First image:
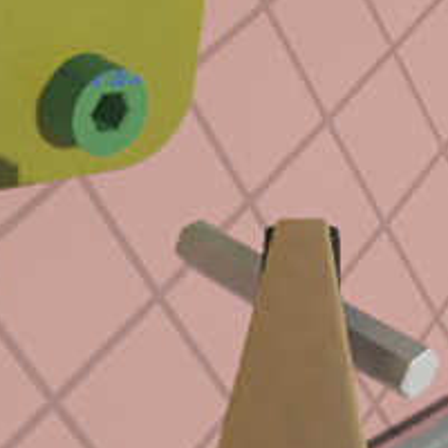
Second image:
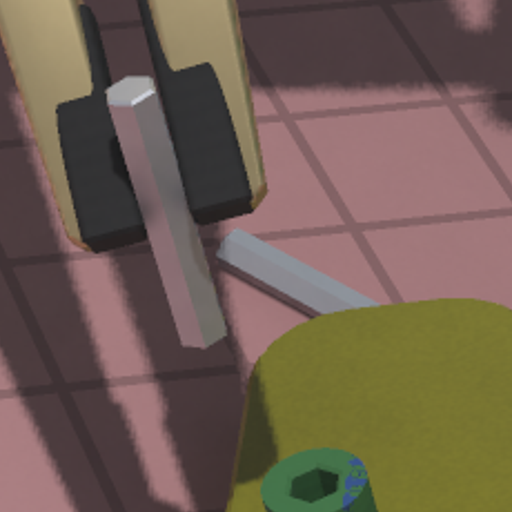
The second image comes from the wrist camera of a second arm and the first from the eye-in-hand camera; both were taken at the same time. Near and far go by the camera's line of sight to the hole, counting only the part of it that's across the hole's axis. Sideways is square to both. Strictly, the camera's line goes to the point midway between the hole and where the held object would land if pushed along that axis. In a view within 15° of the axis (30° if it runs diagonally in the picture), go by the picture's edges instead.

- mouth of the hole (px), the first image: [111, 113]
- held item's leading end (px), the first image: [191, 240]
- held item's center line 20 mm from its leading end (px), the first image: [322, 319]
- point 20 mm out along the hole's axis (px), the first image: [218, 173]
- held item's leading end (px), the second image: [203, 335]
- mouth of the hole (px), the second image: [313, 482]
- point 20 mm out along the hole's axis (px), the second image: [273, 343]
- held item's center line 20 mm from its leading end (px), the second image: [159, 187]
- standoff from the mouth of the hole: 20 mm
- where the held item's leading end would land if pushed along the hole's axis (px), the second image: [245, 471]
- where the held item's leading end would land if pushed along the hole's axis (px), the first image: [87, 174]

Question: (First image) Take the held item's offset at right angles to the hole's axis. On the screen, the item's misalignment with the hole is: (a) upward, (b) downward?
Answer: (b) downward

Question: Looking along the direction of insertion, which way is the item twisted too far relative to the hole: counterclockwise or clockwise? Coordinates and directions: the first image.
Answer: counterclockwise

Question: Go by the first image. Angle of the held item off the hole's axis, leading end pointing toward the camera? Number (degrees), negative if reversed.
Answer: 0
